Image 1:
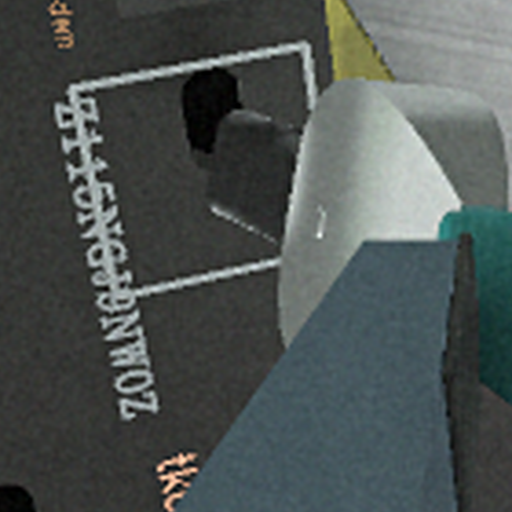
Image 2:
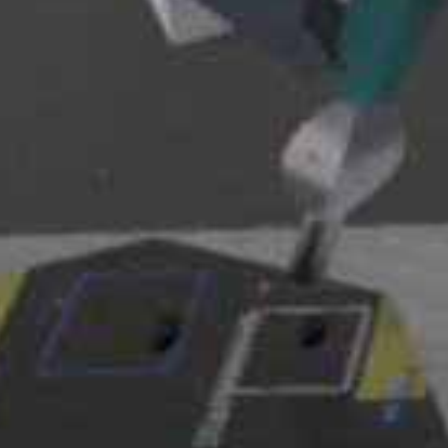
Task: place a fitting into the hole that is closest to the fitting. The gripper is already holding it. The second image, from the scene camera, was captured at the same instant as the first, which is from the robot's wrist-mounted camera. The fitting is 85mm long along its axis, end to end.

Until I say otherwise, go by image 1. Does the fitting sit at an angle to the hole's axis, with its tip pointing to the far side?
Yes

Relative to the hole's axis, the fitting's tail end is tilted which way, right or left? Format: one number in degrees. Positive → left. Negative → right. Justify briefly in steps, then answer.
Tip at (232, 161)
30 mm back along its center line: (399, 236)
If it were straight, that would be at (289, 321)
The difference has a component of 132.1 px right
At about 11.3 px/mm, that's 132.1 / 11.3 = 11.7 mm
Its tail end leans asin(11.7 / 30) = 23° that way, so its tip points left
Final answer: -23

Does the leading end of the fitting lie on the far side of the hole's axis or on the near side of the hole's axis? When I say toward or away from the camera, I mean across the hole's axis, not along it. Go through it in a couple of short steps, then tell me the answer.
Image 1: tip at (232, 161), hole at (216, 121)
Image 2: tip at (306, 275), hole at (312, 330)
Let g be the gap along the axis, d the offset away from image 1's camera, and s the offset to the right in image 1
s ≈ 0.2 mm
In image 1 it looks 4.4 mm out along the axis: 0.48 g + 0.88 d = 4.4
In image 2 it looks 11.0 mm out along the axis: 0.82 g - 0.57 d - 0.07 s = 11.0
Solving: g = 12.3 mm, d = -1.7 mm
Final answer: Near side

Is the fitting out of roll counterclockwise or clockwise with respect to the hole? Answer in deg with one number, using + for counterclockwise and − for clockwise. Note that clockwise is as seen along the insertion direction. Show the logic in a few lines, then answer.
Across its tip, its midline runs from (223, 211) to (241, 110)
Matched to the hole, that would run from (242, 208) to (222, 113)
So it's rolled about 24° clockwise
Final answer: -24
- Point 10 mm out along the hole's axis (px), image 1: (231, 165)
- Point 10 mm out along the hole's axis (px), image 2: (306, 289)
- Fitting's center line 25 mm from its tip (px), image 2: (340, 168)
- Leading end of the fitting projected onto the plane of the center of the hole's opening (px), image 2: (313, 325)
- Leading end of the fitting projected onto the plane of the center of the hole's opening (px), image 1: (213, 107)

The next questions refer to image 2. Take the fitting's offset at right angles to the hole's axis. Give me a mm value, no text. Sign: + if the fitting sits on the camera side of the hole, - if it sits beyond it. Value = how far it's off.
-1.7

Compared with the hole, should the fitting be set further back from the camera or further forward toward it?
Further forward
